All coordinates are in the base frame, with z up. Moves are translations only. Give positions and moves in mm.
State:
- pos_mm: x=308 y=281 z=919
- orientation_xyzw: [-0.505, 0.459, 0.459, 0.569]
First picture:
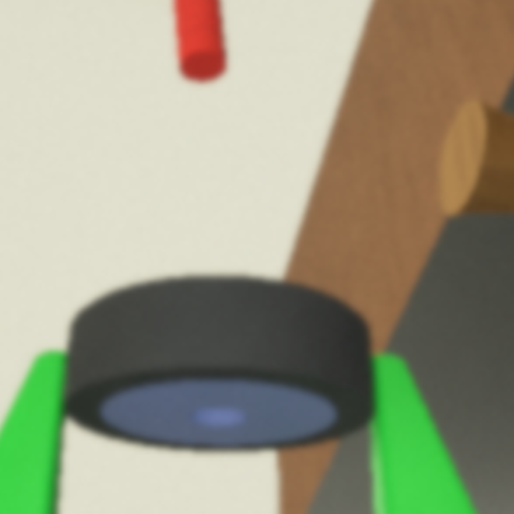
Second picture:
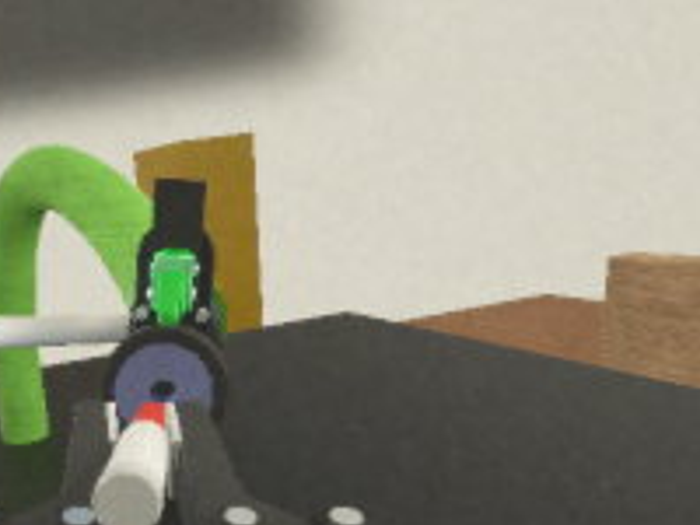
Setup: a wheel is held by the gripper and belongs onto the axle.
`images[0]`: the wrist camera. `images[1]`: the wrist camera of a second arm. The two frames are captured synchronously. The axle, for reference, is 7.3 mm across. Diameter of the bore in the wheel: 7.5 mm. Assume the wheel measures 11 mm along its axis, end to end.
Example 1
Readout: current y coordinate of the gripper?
281 mm
